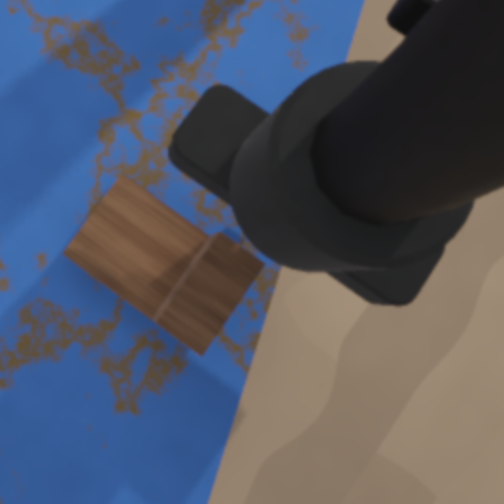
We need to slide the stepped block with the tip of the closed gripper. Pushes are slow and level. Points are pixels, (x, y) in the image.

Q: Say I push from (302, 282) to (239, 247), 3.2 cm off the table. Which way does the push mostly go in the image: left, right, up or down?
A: left

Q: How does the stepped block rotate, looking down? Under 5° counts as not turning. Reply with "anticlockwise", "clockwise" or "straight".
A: anticlockwise
